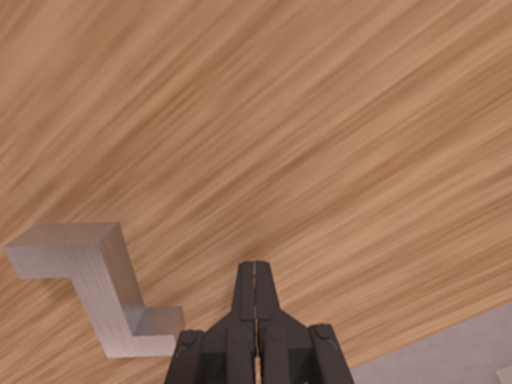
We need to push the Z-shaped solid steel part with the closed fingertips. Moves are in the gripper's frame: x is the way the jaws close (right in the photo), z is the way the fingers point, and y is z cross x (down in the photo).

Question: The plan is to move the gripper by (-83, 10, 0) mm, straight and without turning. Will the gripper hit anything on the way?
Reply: Yes

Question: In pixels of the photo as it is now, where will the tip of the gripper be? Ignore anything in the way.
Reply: (82, 301)

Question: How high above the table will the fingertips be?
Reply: 10 mm

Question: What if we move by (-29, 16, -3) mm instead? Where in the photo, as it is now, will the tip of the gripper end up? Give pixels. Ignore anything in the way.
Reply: (195, 309)
